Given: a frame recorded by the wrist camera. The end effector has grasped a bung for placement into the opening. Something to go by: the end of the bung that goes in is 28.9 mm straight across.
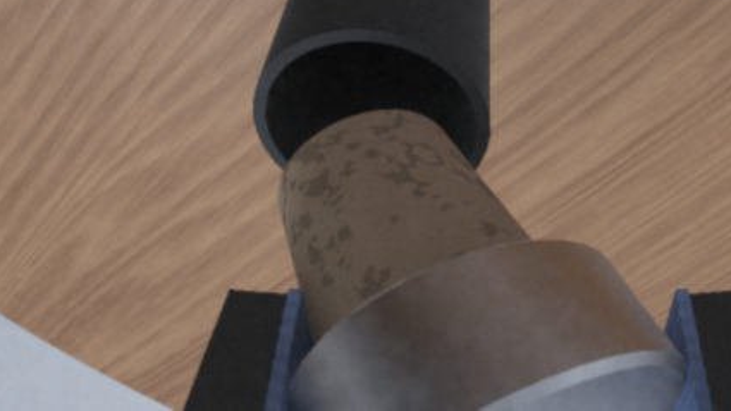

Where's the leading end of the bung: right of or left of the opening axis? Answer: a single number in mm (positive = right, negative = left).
0.6
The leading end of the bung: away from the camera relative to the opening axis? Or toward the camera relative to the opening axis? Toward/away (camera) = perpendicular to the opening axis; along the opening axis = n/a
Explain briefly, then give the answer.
Tip at (366, 180), opening at (370, 127)
Gap along the axis ≈ 7.3 mm
Pushed straight in, it lands at (372, 143)
Its miss has a component of 15.5 px away from the camera
Scale that way ≈ 5.14 px/mm
Offset = 15.5 / 5.14 = 3.0 mm
=> Away
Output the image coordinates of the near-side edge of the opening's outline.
(384, 43)
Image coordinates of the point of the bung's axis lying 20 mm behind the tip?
(423, 292)
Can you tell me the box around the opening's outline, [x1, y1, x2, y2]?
[265, 41, 477, 200]
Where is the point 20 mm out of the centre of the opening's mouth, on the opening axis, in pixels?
(352, 236)
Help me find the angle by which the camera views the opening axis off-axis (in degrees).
43°
